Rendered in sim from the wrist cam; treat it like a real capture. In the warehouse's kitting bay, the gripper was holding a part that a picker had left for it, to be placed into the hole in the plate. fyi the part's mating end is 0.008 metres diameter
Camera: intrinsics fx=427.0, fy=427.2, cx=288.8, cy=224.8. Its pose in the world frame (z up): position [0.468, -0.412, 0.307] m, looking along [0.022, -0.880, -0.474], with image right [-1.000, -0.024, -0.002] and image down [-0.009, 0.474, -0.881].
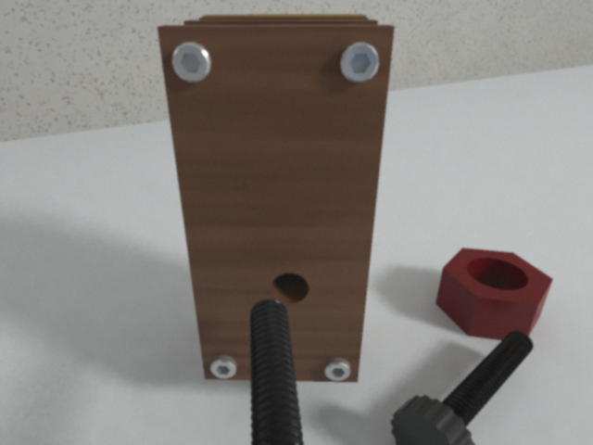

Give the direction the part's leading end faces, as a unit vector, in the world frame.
[0.11, -0.99, 0.01]
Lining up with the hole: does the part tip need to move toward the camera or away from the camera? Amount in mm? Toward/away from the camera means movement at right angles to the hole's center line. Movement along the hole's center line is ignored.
0.6 mm toward
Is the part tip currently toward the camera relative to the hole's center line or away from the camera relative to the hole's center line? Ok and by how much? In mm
0.6 mm away
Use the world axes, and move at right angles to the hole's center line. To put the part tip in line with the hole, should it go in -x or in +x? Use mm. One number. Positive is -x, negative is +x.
4.3
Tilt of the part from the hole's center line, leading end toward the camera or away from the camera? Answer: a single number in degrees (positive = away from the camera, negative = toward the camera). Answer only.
0
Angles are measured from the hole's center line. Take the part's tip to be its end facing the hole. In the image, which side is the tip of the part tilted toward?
Left
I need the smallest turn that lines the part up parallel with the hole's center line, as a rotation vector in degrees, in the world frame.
[1, 0, -7]
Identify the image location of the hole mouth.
(290,288)
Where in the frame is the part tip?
(268,312)
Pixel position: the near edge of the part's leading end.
(269,298)
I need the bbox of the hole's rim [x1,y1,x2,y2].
[271, 273, 308, 303]
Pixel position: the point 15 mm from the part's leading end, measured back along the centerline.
(272,368)
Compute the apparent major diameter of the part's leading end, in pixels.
37
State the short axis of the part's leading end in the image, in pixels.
28
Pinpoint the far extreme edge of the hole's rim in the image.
(288,303)
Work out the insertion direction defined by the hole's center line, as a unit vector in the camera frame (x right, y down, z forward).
[0.03, -0.47, 0.88]
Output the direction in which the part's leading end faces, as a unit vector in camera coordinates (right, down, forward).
[-0.09, -0.48, 0.87]
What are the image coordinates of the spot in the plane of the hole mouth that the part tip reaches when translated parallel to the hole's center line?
(271,289)
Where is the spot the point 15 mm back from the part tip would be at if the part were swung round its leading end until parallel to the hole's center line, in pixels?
(262,367)
